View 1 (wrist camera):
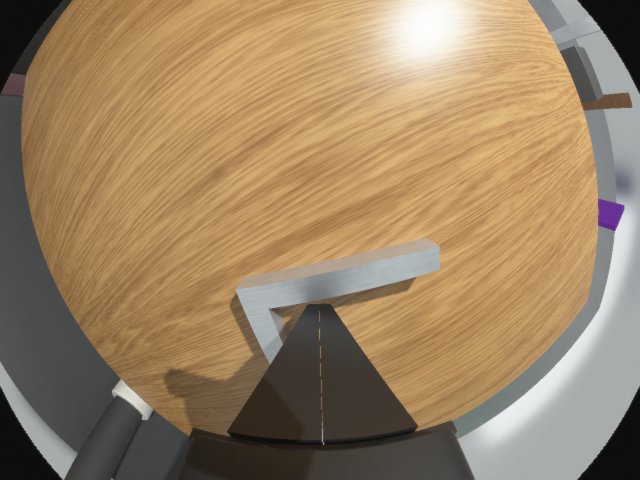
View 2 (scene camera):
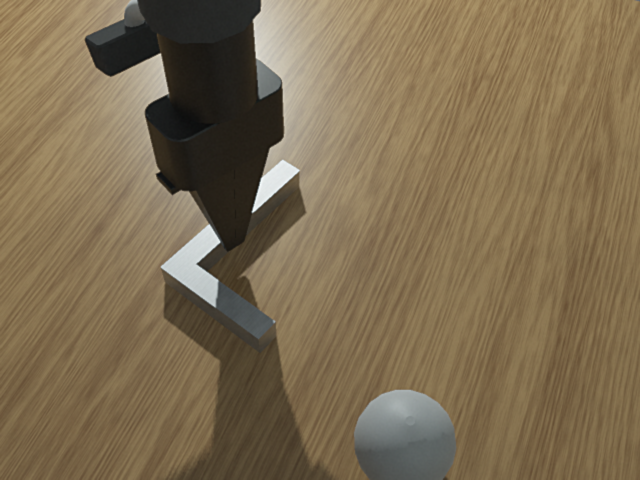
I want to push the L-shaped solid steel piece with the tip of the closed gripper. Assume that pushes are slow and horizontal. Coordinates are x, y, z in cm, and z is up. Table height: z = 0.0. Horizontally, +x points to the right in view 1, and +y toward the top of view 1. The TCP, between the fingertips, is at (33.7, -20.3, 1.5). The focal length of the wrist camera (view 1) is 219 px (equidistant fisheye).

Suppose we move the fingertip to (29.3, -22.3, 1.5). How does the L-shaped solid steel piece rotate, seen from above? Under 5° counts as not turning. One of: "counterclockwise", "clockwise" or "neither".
neither
